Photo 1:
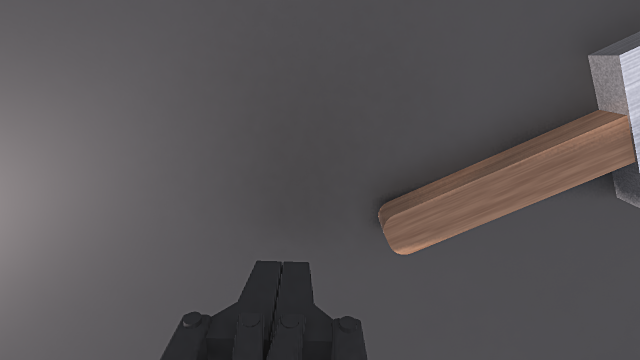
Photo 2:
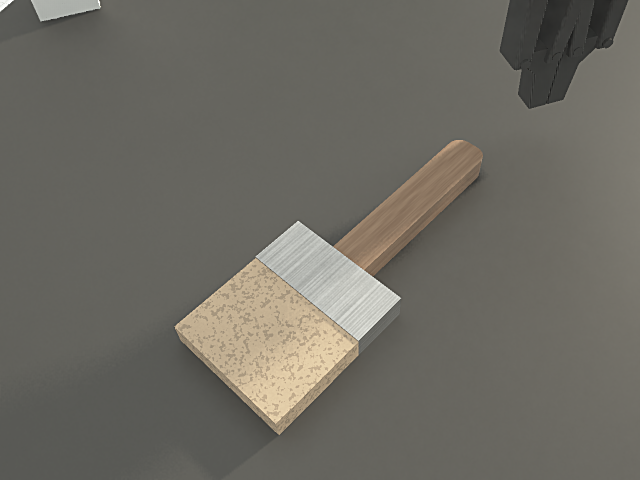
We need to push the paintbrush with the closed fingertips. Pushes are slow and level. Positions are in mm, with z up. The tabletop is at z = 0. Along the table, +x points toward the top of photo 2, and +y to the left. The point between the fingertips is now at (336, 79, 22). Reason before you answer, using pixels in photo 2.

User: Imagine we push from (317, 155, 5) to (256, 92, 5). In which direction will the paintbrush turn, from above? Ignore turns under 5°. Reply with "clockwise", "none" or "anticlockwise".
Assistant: Center of mass: (333, 279)
Path: (383, 156) to (536, 254)
Looking along the push, its line passes 69 mm left of the center of mass.
Pushing on the left turns it clockwise.
Answer: clockwise
